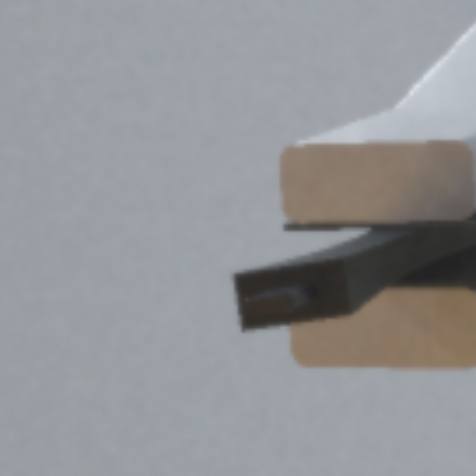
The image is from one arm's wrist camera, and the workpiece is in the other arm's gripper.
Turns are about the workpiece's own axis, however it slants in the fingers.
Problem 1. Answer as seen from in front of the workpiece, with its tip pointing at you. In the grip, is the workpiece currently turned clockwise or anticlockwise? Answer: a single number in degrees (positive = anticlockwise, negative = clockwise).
6.1
